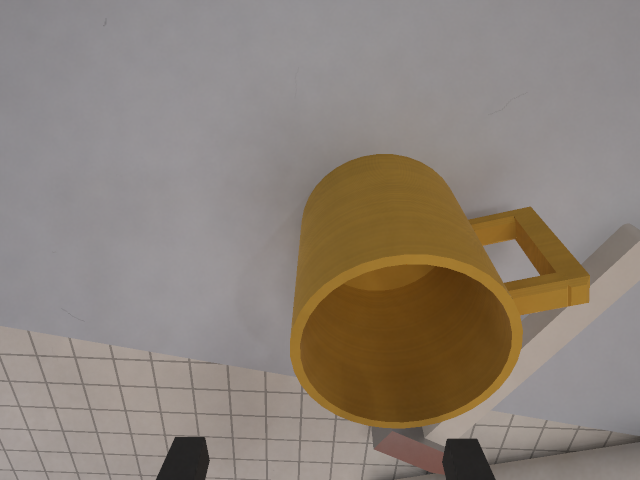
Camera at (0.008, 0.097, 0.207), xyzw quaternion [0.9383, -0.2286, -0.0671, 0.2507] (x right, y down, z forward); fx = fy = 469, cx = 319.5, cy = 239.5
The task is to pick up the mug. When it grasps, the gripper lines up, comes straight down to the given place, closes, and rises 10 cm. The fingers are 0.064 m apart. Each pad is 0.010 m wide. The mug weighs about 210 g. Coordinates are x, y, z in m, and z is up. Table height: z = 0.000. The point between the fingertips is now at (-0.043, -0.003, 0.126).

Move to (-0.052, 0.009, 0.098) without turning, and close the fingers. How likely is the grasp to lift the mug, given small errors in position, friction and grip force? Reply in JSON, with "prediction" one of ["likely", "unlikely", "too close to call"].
{"prediction": "unlikely"}

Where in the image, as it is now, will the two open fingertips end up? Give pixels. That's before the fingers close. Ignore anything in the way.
(184, 357) and (387, 358)

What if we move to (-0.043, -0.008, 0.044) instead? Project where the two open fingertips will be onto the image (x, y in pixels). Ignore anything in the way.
(256, 286) and (406, 287)
